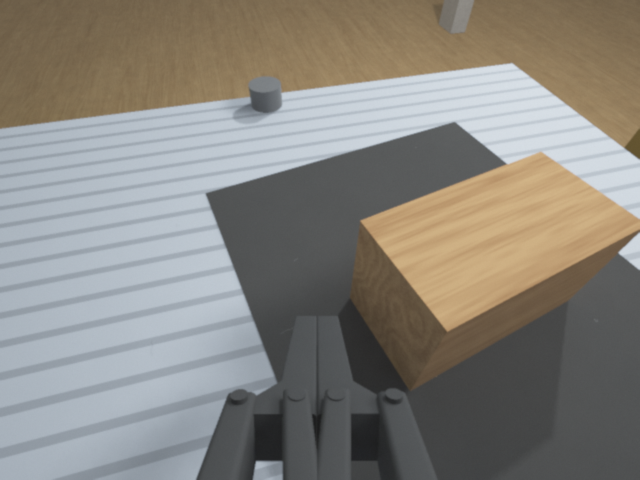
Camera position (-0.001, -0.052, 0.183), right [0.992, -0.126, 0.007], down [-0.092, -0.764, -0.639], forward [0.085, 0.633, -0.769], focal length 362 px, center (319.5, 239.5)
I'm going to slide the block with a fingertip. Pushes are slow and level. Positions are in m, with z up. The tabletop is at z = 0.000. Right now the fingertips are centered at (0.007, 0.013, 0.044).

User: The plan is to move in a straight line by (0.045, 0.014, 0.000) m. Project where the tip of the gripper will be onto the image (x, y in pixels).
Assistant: (412, 291)

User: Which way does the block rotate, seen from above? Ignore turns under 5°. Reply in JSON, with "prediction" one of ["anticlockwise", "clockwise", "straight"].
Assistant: {"prediction": "straight"}

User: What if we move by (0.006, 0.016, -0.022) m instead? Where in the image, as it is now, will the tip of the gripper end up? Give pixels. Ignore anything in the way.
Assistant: (324, 320)

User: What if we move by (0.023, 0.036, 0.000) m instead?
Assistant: (356, 257)
